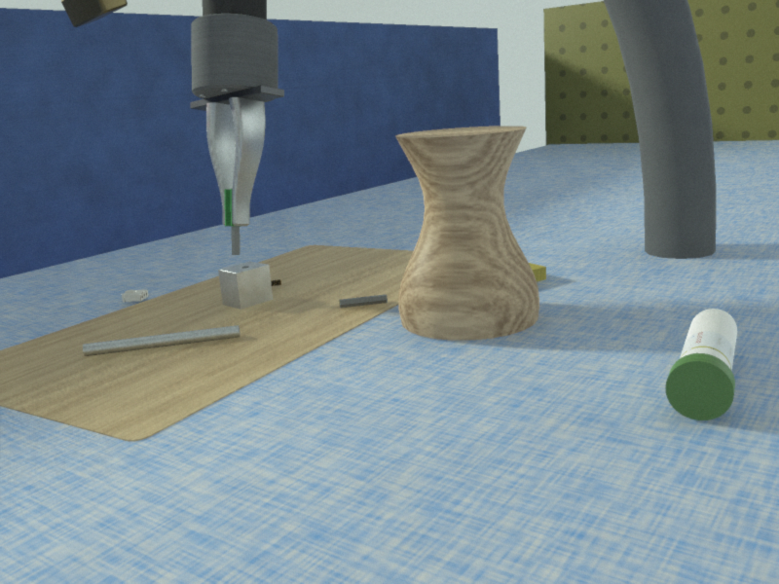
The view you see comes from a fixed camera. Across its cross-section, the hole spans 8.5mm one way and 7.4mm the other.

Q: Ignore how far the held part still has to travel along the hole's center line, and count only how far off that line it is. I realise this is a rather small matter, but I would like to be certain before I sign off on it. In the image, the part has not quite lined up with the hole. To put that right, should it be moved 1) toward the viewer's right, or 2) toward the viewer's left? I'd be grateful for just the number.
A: 1
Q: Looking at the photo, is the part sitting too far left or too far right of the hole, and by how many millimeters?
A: Too far left, 6.3 mm
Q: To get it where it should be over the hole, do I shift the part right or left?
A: right
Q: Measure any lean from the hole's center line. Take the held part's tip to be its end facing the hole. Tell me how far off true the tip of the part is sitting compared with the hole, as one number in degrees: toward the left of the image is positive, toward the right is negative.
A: 7°
